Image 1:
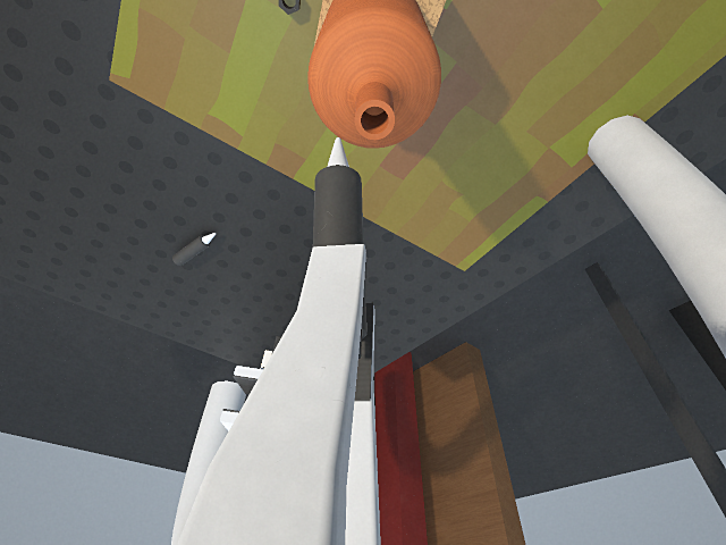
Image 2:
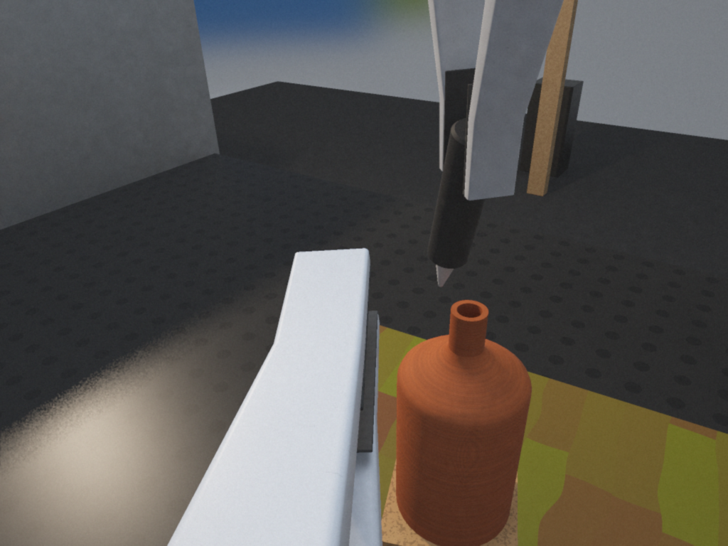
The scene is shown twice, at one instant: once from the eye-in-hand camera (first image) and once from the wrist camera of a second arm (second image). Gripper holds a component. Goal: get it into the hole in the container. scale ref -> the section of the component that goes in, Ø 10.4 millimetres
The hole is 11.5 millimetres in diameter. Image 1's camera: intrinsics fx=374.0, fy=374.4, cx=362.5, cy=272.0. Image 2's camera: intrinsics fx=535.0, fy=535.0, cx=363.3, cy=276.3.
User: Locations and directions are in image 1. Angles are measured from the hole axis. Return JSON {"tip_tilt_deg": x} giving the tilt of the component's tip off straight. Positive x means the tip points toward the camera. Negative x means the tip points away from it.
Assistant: {"tip_tilt_deg": 19}

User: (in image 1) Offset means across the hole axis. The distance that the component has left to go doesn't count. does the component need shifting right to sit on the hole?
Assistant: yes

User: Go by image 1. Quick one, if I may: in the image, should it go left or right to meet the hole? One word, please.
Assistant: right

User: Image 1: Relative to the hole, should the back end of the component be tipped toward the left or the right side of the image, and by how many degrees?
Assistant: Toward the left side, 4 degrees

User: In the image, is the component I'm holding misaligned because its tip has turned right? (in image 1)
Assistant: No

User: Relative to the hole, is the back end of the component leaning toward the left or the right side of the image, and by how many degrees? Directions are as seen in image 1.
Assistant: Toward the right side, 4 degrees

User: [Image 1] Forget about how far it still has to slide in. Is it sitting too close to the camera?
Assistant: No

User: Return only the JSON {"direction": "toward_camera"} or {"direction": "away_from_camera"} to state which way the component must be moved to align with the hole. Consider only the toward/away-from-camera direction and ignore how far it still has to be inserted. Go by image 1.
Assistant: {"direction": "toward_camera"}

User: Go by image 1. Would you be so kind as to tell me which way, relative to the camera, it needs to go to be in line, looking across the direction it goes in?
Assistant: Toward the camera
